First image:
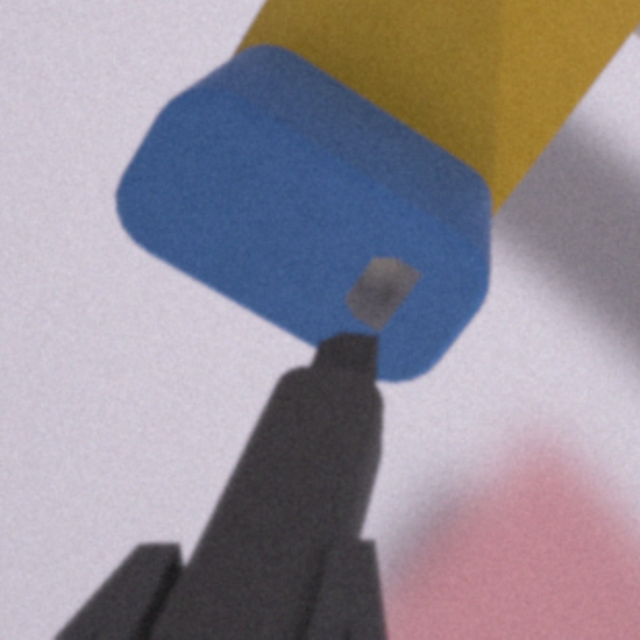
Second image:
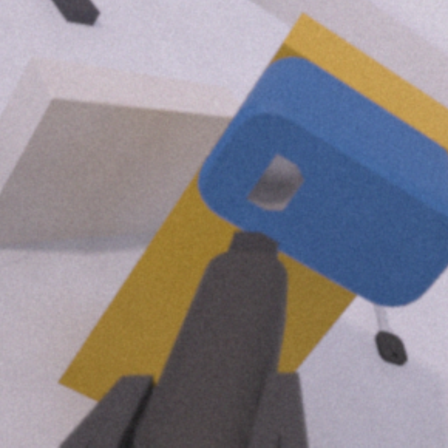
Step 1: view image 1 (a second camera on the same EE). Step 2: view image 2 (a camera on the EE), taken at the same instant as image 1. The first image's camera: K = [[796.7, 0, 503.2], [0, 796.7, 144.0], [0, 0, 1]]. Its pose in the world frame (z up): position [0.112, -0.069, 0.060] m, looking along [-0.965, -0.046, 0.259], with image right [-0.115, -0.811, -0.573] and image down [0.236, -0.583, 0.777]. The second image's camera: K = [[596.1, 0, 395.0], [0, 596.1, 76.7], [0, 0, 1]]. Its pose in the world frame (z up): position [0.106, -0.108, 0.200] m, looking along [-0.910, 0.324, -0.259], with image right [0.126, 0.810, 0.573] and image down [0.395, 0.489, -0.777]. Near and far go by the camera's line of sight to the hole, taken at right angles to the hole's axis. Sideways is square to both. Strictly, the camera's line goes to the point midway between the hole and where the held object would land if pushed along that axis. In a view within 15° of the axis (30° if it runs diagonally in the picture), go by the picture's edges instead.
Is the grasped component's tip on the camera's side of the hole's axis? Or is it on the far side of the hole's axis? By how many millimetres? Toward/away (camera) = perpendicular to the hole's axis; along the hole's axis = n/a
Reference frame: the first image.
Camera's side, 1.7 mm
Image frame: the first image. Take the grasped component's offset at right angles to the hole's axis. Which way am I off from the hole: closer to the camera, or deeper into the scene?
Closer to the camera.
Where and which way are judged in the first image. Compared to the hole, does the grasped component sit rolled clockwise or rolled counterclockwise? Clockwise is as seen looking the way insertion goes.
Counterclockwise
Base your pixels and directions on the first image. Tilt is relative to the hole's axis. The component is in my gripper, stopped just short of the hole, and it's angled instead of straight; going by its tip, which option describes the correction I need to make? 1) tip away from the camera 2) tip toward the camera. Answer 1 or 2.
1
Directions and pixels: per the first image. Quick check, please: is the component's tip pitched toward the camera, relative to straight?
Yes
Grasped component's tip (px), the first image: (349, 370)
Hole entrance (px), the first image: (380, 291)
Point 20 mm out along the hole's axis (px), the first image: (361, 356)
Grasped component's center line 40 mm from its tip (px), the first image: (251, 636)
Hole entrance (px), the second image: (277, 186)
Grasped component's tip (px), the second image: (256, 262)
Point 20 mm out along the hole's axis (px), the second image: (259, 235)
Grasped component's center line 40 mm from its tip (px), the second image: (206, 439)
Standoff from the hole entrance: 26.4 mm
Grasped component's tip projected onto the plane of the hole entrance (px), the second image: (280, 193)
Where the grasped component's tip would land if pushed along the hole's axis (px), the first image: (376, 281)
